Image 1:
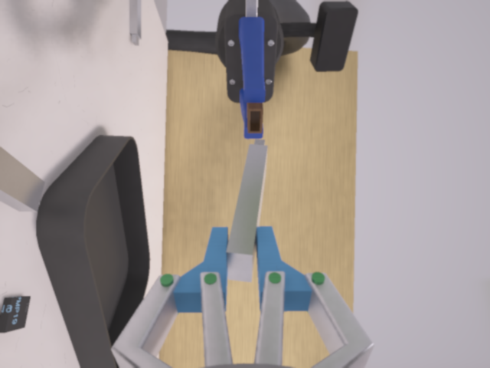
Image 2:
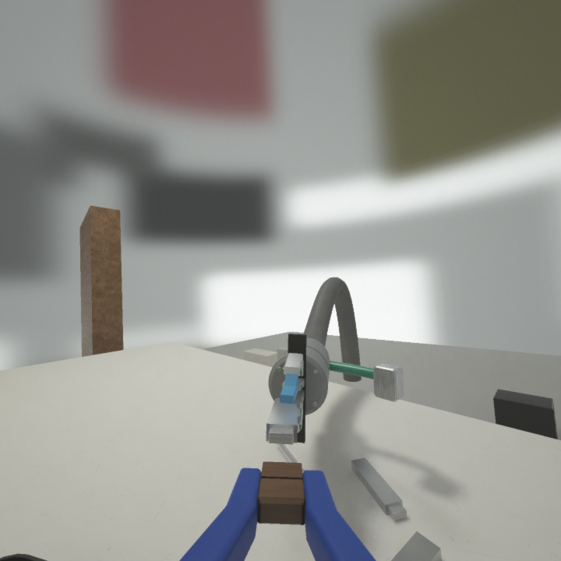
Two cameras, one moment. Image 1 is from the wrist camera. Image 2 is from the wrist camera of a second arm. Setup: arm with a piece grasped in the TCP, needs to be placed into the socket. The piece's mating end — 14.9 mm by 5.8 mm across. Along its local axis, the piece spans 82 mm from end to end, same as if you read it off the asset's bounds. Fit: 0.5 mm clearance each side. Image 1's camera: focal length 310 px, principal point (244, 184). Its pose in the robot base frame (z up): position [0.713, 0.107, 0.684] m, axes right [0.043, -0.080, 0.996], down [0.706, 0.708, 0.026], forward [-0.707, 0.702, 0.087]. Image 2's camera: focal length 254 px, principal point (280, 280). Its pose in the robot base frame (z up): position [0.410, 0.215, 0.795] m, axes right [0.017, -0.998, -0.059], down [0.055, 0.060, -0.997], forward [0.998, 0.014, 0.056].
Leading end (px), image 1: (259, 149)
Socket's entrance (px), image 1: (255, 121)
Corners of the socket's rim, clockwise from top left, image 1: (250, 111), (260, 110), (259, 131), (250, 131)
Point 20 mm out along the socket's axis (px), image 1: (256, 139)
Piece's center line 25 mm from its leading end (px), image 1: (255, 176)
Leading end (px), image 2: (280, 438)
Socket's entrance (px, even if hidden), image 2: (282, 472)
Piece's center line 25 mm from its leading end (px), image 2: (282, 425)
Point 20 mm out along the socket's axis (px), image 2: (282, 449)
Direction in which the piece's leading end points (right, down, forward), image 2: [-0.06, -0.23, -0.97]
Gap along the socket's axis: 28.0 mm
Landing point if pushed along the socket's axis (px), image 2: (279, 469)
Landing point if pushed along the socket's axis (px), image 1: (257, 122)
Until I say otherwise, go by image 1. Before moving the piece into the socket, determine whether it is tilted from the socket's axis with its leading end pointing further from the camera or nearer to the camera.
Further
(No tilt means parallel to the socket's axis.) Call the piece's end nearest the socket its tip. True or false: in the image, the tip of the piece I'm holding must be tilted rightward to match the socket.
False
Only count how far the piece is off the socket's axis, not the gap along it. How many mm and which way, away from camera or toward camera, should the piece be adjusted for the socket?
1.2 mm toward the camera.
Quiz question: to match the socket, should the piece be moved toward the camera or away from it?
Toward it
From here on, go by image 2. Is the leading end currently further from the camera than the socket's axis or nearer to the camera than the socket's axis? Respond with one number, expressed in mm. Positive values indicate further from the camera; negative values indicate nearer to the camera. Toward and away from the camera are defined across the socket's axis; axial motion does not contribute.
-1.6
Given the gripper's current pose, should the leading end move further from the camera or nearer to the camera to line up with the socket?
Further
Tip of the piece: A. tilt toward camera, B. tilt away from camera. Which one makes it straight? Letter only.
B
